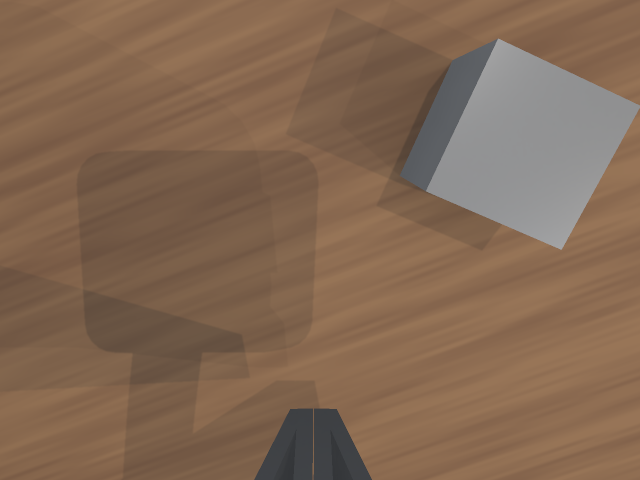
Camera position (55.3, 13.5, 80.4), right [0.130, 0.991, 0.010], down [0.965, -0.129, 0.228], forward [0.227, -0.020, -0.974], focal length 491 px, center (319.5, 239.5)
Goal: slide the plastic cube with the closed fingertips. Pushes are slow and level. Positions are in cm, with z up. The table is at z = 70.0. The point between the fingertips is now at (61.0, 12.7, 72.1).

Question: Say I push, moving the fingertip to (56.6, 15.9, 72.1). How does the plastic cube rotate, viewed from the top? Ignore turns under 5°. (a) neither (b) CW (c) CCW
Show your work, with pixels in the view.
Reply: The push goes from (313, 430) to (464, 181).
In the view, it goes mostly up.
The center of mass is at (502, 146). Projected to the push's height, it's at (519, 148).
The push's line passes left of the center of mass.
Pushing up, left of the center of mass, turns it clockwise.
Answer: b
